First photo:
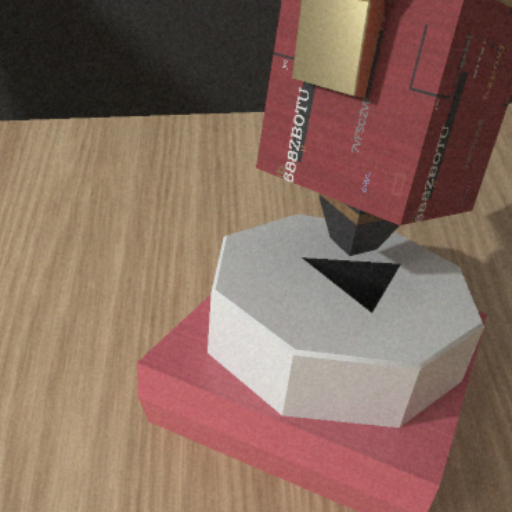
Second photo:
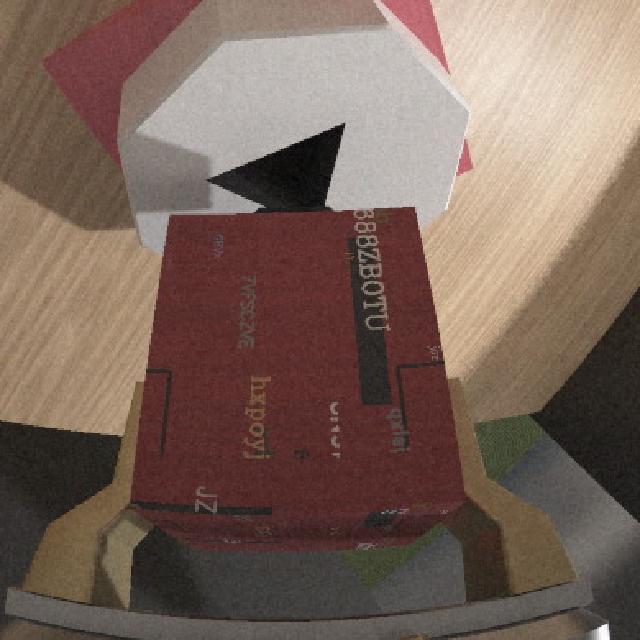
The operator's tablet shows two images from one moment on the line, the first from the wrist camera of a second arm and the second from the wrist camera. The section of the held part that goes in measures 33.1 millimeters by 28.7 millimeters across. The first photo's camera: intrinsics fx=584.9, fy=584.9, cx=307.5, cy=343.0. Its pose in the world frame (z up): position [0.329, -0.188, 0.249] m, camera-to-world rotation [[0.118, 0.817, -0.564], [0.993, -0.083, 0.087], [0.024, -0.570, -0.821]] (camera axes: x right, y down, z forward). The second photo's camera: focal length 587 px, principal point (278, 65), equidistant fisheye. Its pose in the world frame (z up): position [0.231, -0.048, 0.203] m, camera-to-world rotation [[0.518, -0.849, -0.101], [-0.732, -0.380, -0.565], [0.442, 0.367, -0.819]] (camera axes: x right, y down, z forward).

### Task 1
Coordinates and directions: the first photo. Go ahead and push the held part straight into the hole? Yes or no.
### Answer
No. Swing the held part's rear end 10 deg toward the viewer, pivoting on its tip. Turn it 19 deg anticlockwise, as seen from its rear end. Move the held part 0.44 cm to the right and 0.36 cm toward the viewer. Then push it straight in.
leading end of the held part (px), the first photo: (352, 247)
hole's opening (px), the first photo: (358, 276)
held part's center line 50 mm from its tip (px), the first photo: (388, 101)
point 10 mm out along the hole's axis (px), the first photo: (363, 252)
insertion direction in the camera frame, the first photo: [-0.15, 0.78, 0.61]
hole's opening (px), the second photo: (290, 180)
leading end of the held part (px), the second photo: (294, 219)
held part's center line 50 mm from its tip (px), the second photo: (297, 398)
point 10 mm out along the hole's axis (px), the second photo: (296, 206)
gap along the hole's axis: 0.90 cm
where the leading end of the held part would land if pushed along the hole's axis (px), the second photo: (288, 195)
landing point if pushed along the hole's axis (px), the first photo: (347, 269)
